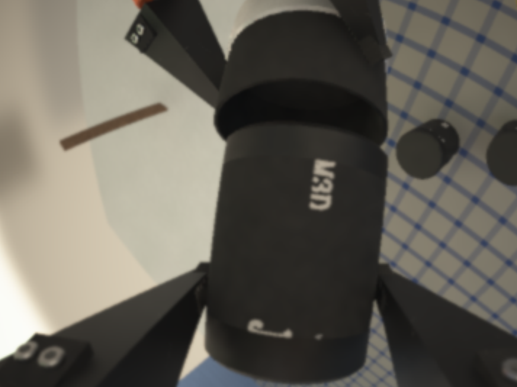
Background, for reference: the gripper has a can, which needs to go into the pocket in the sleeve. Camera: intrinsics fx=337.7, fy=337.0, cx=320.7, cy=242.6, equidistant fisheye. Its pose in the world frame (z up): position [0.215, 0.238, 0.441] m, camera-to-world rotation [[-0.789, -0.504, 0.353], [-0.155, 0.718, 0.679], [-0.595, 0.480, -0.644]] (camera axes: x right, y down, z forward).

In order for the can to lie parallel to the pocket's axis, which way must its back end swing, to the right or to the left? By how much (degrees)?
Right, 2°

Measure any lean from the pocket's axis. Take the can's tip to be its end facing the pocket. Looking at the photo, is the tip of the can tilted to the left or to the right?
To the right.

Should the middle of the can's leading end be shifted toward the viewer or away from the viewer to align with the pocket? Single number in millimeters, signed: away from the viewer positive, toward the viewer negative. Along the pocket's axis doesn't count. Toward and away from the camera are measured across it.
10.6

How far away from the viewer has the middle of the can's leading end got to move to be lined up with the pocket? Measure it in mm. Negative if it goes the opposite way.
10.6

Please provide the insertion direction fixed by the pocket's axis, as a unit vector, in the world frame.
[0.52, -0.58, -0.63]

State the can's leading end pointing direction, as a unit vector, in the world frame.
[0.42, -0.72, -0.55]

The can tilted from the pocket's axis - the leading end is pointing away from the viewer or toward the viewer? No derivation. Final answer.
Toward

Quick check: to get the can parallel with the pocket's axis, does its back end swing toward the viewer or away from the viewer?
Toward

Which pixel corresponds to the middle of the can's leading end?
(307, 149)

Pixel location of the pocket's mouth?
(300, 132)

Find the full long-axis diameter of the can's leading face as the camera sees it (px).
151 px

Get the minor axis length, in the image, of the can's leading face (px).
44 px

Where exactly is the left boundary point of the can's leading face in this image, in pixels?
(234, 141)

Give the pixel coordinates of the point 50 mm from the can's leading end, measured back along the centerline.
(291, 286)

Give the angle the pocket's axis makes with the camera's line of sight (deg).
60°

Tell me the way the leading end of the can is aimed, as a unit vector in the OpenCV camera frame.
[0.11, -0.99, 0.02]

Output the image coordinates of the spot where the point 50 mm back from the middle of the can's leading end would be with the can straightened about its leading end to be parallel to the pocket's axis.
(298, 288)

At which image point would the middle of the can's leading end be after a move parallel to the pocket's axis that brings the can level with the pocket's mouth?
(310, 119)
